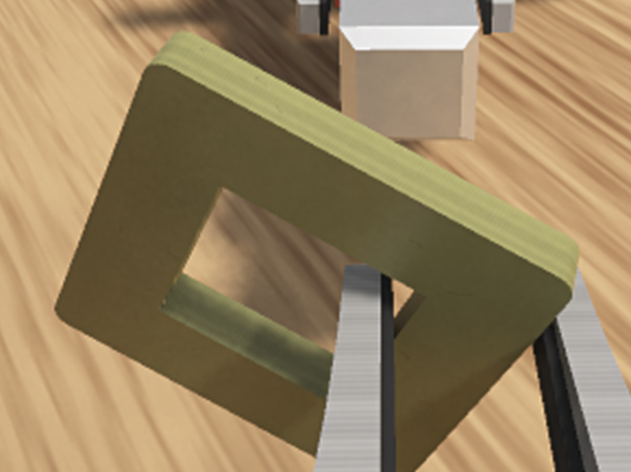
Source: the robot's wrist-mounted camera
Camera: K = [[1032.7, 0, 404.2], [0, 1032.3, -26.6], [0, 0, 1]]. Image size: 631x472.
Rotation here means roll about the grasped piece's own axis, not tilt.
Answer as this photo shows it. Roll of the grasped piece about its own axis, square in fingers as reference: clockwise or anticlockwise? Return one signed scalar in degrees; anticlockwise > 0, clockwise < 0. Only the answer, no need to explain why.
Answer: -23.9
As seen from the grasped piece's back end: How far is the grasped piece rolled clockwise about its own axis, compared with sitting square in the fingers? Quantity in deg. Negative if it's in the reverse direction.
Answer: 23.9
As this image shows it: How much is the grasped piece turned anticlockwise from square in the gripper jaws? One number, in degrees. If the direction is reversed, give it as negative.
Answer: -23.9
